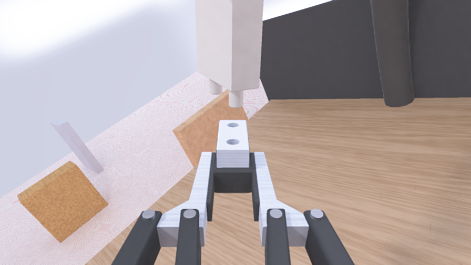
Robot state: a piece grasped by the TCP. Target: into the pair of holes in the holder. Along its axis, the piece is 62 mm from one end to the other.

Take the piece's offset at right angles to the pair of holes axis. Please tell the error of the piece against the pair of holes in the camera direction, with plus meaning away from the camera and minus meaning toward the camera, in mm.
-11.6 mm
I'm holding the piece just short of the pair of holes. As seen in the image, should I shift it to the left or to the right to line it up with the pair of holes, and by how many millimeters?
To the right, 3.4 mm
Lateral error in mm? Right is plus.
-3.4 mm
